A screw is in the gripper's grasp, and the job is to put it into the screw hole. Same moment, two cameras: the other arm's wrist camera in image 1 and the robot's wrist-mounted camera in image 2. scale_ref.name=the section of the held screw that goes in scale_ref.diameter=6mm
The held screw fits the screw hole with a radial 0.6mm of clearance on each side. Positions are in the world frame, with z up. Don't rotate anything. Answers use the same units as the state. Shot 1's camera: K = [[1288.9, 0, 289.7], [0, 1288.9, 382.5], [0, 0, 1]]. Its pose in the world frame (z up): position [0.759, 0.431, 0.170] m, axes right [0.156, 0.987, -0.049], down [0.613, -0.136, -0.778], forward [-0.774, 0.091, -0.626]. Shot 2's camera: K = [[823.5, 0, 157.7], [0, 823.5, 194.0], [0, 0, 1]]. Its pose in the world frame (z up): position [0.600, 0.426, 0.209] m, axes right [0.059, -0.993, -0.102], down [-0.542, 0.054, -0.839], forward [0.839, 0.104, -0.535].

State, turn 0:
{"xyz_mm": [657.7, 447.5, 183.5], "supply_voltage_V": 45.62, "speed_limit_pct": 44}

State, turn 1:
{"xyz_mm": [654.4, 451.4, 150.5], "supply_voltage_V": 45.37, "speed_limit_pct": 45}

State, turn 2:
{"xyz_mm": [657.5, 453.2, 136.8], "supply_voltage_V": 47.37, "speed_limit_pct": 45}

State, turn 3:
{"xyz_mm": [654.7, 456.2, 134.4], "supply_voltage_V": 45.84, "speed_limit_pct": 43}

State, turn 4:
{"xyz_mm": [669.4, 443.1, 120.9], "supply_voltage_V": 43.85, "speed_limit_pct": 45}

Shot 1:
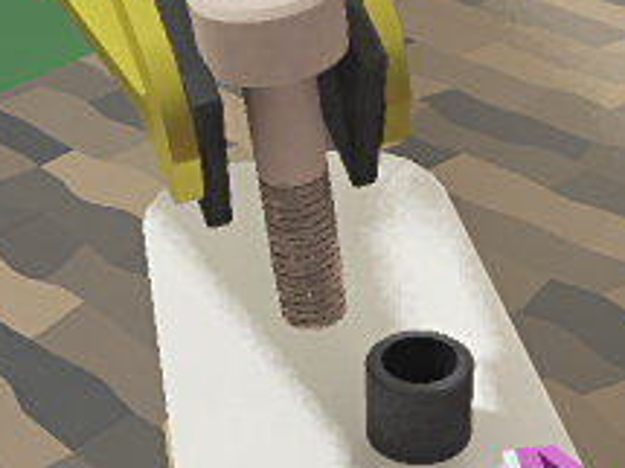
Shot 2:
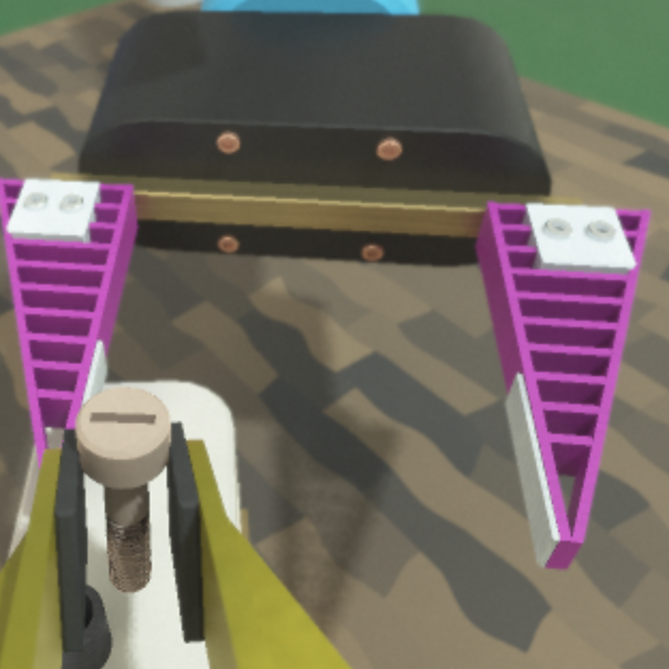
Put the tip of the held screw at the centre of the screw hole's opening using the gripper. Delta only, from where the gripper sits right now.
[-1.0, 9.9, -7.8]
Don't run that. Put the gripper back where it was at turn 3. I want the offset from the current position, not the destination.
[-14.7, 13.1, 13.5]
